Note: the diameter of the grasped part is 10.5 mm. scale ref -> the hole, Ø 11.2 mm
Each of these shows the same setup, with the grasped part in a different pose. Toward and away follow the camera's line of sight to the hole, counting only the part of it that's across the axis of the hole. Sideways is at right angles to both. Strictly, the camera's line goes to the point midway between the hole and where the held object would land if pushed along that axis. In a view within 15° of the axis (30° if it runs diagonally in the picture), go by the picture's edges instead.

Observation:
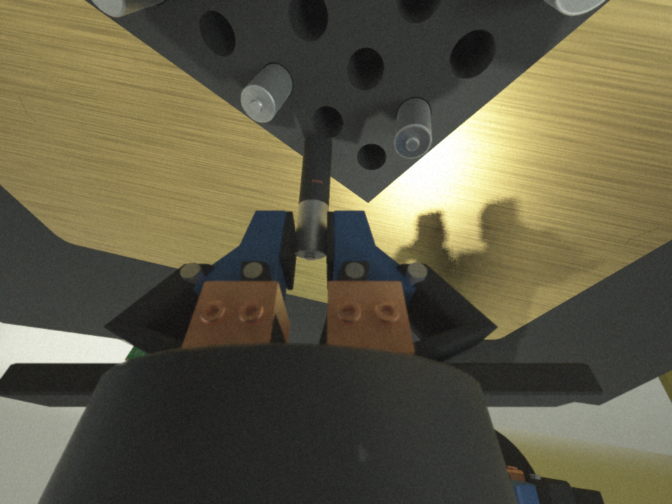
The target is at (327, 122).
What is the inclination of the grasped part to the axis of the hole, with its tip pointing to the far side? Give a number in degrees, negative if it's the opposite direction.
-15
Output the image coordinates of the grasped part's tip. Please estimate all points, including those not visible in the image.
(318, 144)

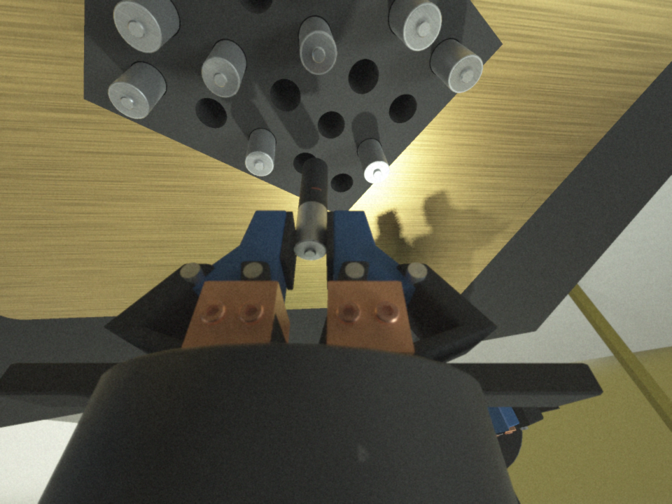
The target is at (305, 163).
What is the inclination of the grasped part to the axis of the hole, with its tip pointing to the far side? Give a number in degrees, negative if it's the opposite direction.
0
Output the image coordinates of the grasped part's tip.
(315, 168)
